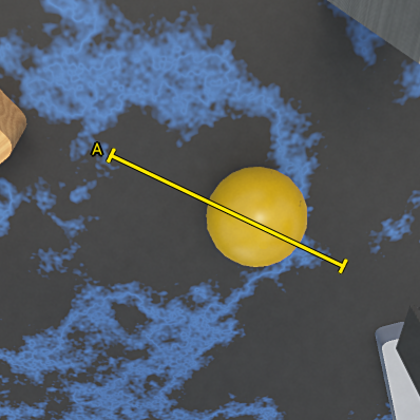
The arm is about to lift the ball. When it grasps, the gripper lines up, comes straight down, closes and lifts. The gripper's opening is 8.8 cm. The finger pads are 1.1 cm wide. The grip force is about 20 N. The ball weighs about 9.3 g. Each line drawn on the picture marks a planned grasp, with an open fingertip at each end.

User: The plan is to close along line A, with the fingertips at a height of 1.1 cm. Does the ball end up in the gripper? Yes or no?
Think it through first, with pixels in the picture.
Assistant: Open fingertips: (111, 155) and (343, 266)
Way in: clear.
The fingers overlap it by 2.0 cm from their tips.
Width at the pads: 3.0 cm
Once gripped, the pads press on it head-on.
Weight: about 9.3 g
Center of mass: (256, 216), 0.5 cm horizontally from the middle of where it's gripped
The pads can hold that.
Answer: Yes
